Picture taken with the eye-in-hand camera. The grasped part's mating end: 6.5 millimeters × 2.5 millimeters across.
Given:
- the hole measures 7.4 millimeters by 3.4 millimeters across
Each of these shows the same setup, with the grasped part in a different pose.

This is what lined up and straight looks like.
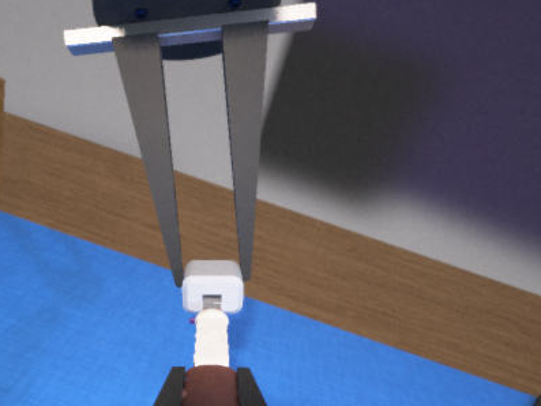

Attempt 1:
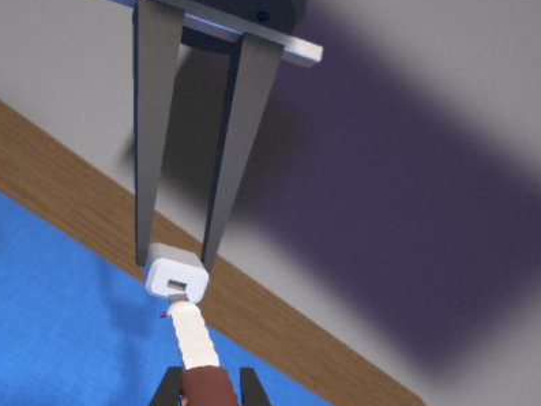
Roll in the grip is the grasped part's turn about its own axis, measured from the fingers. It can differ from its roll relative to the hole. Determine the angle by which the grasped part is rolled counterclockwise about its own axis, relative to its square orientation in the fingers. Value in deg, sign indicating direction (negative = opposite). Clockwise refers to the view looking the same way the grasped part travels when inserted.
-1.0
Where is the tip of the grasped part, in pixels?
x=177, y=296
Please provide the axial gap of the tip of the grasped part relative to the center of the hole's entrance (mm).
11.9 mm

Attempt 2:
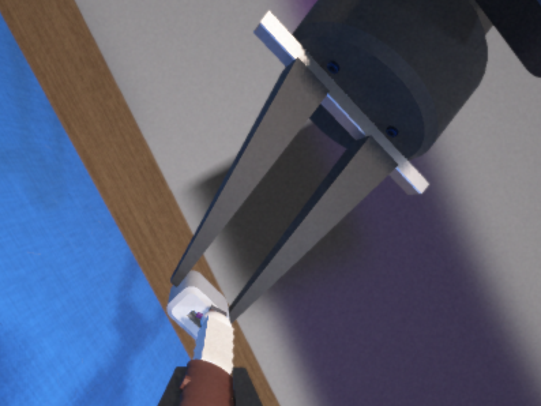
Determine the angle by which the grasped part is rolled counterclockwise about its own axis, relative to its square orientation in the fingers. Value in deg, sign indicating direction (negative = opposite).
-28.5
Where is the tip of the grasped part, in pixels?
x=217, y=311
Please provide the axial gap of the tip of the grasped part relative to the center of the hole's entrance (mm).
2.4 mm

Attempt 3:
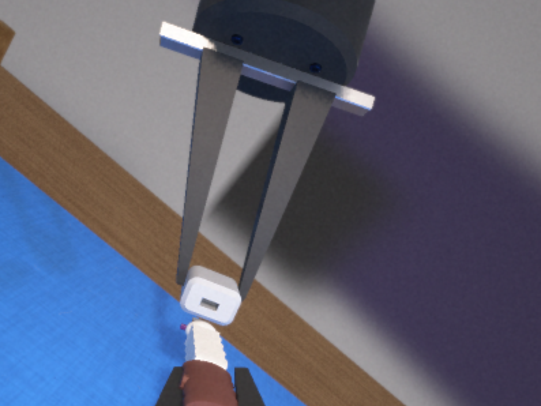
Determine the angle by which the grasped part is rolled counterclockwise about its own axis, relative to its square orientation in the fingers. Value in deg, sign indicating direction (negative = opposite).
-20.3
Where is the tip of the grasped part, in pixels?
x=199, y=322
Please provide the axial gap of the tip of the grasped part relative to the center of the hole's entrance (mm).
16.3 mm
